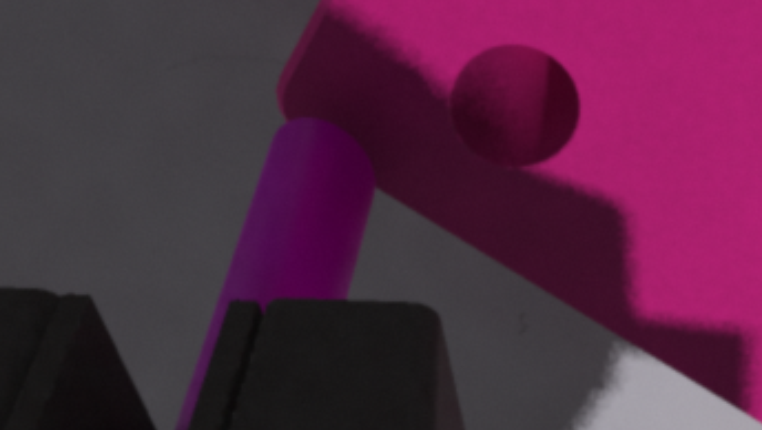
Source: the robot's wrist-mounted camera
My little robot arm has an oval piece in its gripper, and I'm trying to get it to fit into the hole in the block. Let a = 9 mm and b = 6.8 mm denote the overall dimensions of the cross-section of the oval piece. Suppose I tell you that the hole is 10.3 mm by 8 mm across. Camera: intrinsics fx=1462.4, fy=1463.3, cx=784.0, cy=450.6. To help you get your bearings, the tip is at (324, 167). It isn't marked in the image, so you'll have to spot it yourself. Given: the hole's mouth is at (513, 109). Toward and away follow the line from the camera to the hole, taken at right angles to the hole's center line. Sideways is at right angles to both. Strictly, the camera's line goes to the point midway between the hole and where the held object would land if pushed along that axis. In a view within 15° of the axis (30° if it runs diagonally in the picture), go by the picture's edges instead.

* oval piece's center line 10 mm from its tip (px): (291, 275)
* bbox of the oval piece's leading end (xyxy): [270, 114, 376, 216]
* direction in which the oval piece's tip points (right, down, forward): [0.01, -0.80, 0.60]
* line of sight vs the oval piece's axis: 45°
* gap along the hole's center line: 3 mm
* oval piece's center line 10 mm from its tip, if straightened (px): (264, 265)
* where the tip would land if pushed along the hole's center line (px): (338, 144)

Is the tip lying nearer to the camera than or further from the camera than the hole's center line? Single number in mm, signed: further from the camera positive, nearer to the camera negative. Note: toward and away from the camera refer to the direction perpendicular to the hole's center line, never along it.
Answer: 11

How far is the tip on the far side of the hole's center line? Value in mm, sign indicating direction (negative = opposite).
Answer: 11

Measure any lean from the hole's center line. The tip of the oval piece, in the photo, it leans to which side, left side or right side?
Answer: left

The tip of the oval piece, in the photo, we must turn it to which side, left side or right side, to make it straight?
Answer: right

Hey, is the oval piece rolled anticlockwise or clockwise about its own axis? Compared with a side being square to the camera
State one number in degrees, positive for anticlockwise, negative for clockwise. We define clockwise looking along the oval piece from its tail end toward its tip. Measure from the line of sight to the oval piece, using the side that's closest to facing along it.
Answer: 23

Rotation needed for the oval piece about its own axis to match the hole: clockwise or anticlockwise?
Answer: clockwise

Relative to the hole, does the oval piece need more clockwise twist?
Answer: Yes.
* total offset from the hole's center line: 14 mm
